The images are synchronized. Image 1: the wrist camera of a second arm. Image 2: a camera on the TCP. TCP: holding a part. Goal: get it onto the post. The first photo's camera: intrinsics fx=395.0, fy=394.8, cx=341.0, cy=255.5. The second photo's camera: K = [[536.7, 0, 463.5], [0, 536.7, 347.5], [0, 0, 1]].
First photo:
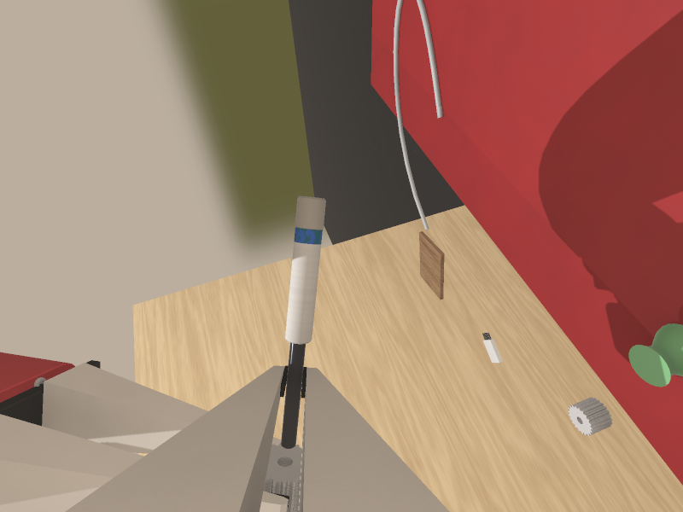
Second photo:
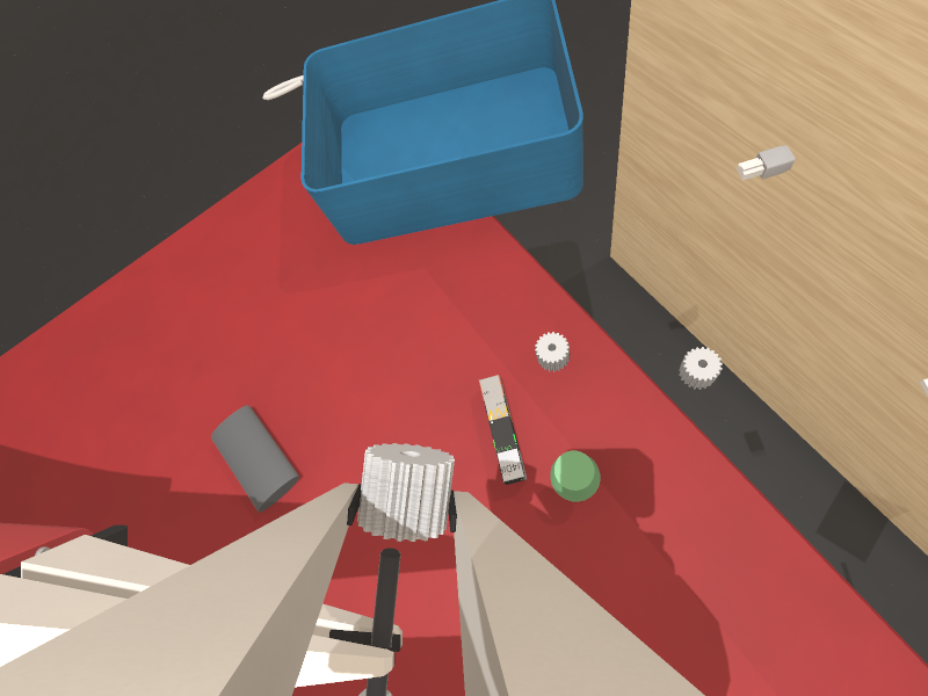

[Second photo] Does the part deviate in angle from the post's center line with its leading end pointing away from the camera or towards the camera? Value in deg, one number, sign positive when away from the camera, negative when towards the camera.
0

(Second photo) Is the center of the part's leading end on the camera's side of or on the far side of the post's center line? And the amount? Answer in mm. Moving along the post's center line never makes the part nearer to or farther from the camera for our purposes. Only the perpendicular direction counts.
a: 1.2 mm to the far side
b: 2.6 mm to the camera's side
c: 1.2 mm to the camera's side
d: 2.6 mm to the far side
c

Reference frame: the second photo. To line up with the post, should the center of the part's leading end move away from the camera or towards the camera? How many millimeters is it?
1.2 mm away

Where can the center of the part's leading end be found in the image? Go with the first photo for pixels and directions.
(285, 461)

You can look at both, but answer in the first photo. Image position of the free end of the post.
(288, 445)

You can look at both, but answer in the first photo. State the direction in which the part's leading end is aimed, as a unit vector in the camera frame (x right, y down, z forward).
[0.10, -0.99, -0.12]

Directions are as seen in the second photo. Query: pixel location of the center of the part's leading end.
(402, 524)

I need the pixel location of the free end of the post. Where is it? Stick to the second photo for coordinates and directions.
(390, 551)

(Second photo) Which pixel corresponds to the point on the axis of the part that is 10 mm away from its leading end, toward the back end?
(406, 487)

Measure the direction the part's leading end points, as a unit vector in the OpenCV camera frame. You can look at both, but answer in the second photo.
[-0.12, 0.99, 0.02]

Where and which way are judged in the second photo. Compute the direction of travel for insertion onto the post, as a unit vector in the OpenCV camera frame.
[-0.11, 0.99, 0.03]

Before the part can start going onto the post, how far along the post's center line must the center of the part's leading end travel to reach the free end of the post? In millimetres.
8.1 mm

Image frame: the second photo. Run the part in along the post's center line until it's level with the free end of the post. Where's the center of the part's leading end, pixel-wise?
(399, 553)

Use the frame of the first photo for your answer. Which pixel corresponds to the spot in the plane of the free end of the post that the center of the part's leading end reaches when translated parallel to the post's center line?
(286, 441)

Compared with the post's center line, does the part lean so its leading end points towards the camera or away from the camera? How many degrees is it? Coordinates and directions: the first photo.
1° towards
